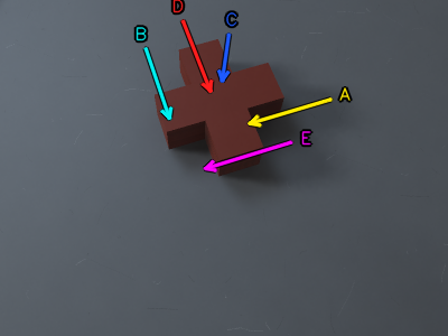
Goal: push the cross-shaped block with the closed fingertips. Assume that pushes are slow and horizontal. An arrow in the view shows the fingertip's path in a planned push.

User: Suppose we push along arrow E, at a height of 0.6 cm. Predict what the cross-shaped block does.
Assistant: It slides, and turns clockwise by about 45° (seen from above).
